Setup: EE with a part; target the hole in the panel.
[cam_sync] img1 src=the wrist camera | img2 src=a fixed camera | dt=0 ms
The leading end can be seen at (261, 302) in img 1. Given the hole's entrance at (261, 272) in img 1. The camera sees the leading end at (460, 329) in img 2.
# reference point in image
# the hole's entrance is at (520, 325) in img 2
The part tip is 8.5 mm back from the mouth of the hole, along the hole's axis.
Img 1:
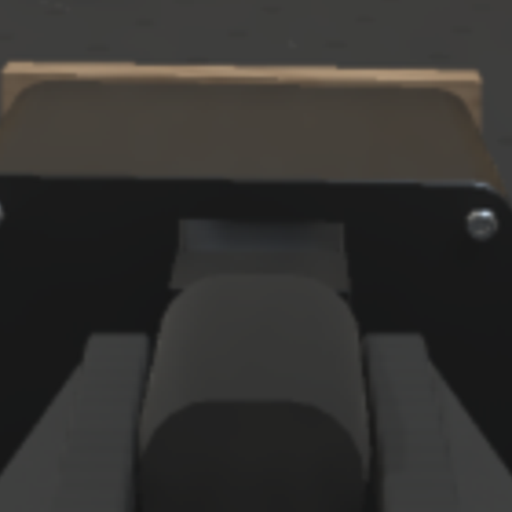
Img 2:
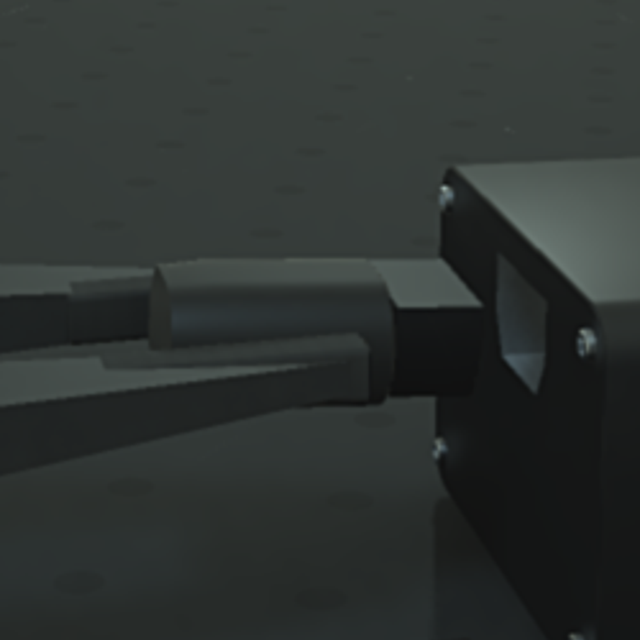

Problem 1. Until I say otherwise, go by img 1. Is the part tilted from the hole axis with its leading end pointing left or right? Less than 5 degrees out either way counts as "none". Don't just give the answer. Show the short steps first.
Leading end at (261, 302)
30 mm back along its center line: (254, 423)
If it were straight, that would be at (259, 434)
The difference has a component of 4.8 px left
At about 9.29 px/mm, that's 4.8 / 9.29 = 0.5 mm
Its rear end leans asin(0.5 / 30) = 1° that way, so its leading end points right
Answer: none

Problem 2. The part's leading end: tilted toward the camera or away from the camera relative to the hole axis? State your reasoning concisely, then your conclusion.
If it were straight, the part would be seen about 25° from end-on
It's seen about 23° from end-on
Its rear end leans 25 - 23 = 2° toward the camera, so its leading end points away from the camera
Answer: Away
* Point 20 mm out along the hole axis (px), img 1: (260, 346)
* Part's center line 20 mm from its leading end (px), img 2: (317, 331)
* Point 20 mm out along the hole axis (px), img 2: (379, 333)
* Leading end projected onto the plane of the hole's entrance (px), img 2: (520, 325)
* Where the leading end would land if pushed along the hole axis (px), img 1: (262, 273)

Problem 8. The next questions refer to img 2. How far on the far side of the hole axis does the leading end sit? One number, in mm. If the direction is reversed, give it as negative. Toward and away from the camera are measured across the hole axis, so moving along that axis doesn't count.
-0.1

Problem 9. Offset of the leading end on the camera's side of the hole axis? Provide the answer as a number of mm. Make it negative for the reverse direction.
0.1
